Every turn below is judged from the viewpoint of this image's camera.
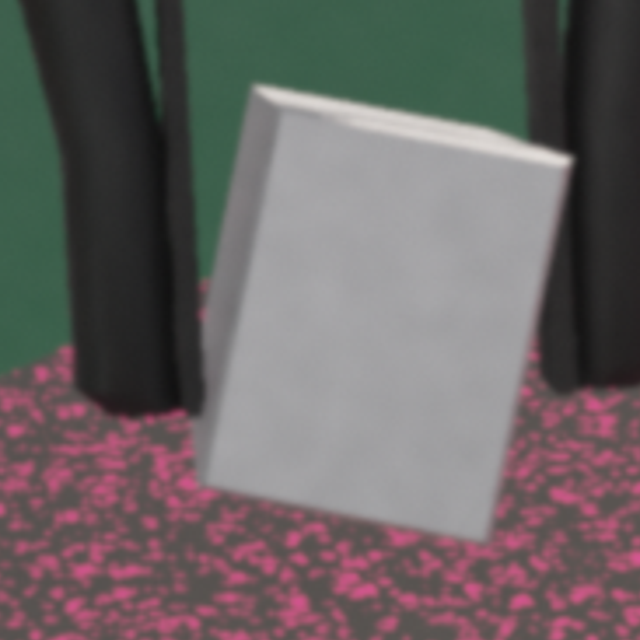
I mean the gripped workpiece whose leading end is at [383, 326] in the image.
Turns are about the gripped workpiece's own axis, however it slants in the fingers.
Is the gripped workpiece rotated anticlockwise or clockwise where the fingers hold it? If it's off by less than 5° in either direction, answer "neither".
clockwise
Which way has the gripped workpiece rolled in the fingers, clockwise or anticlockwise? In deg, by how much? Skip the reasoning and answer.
15° clockwise
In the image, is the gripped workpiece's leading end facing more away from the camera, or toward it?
toward
